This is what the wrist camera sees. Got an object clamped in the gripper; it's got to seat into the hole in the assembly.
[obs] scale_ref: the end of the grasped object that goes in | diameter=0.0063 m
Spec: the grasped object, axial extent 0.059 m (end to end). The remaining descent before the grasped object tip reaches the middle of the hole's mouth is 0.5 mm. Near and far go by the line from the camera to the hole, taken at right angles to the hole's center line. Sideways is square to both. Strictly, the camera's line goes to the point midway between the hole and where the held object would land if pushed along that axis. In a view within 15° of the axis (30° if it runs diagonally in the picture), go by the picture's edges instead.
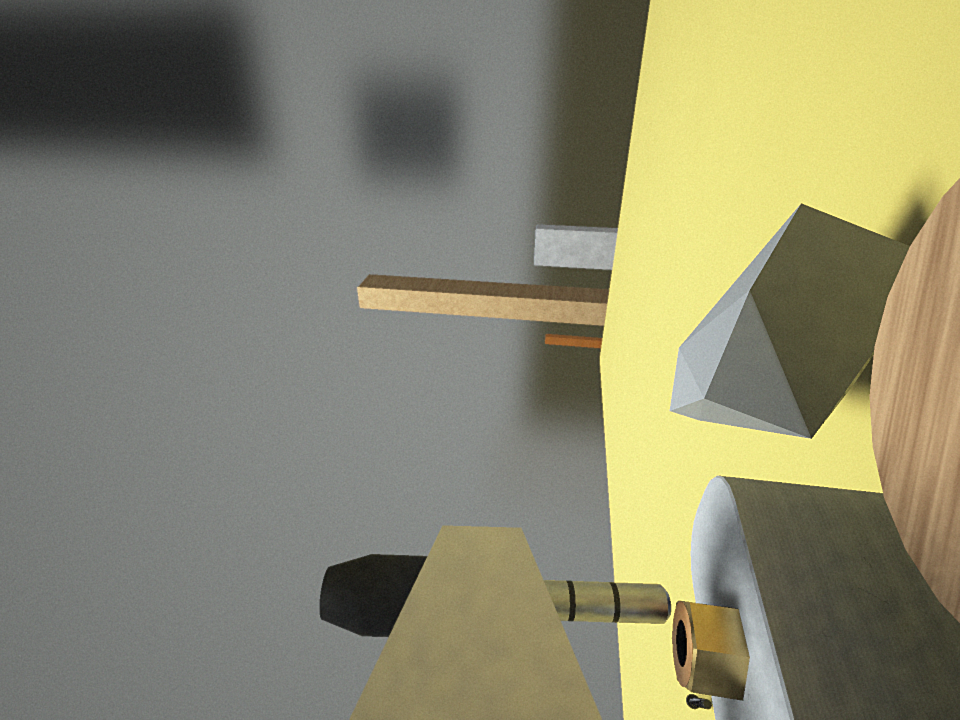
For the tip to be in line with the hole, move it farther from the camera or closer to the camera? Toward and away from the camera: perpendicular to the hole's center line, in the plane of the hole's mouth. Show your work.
Tip at [666, 603], hole at [681, 642]
Gap along the axis ≈ 0.5 mm
Pushed straight in, it lands at [669, 604]
Its miss has a component of 11.7 px farther from the camera
Scale that way ≈ 1.53 px/mm
Offset = 11.7 / 1.53 = 7.6 mm
Answer: closer

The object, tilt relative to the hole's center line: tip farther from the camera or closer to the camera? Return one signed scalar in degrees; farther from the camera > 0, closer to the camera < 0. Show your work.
If it were straight, the object would be seen about 77° from end-on
It's seen about 70° from end-on
Its tail end leans 77 - 70 = 7° closer to the camera, so its tip points farther from the camera
Answer: 7

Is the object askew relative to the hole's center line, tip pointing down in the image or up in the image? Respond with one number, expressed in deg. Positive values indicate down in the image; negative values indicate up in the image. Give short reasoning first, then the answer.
Tip at [666, 603]
50 mm back along its center line: [376, 594]
If it were straight, that would be at [388, 564]
The difference has a component of 30.8 px down in the image
At about 6.13 px/mm, that's 30.8 / 6.13 = 5.0 mm
Its tail end leans asin(5.0 / 50) = 6° that way, so its tip points up in the image
Answer: -6

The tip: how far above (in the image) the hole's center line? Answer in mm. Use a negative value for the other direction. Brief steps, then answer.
Tip at [666, 603], hole at [681, 642]
Gap along the axis ≈ 0.5 mm
Pushed straight in, it lands at [669, 604]
Its miss has a component of 36.9 px up in the image
Scale that way ≈ 6.74 px/mm
Offset = 36.9 / 6.74 = 5.5 mm
Answer: 5.5

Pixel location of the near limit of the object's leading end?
[671, 604]

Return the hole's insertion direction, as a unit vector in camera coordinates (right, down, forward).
[0.99, 0.08, -0.13]

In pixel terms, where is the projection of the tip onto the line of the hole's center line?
[678, 642]

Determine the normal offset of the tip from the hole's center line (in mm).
9.4
